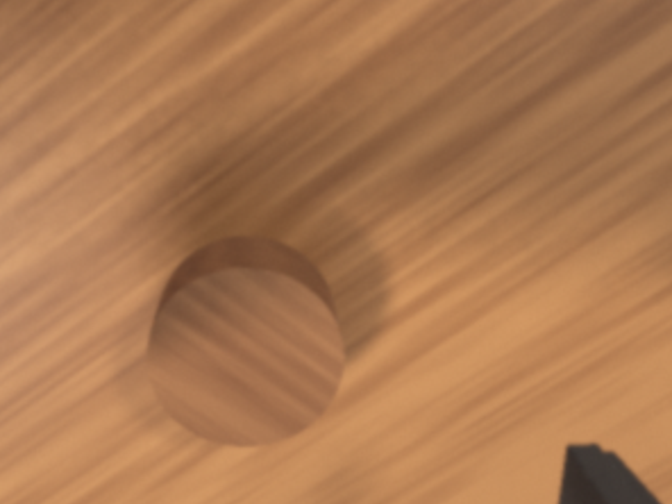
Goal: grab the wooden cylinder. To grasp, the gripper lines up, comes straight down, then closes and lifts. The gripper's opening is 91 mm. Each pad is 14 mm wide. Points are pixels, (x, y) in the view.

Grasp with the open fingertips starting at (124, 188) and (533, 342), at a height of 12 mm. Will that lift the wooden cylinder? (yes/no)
no
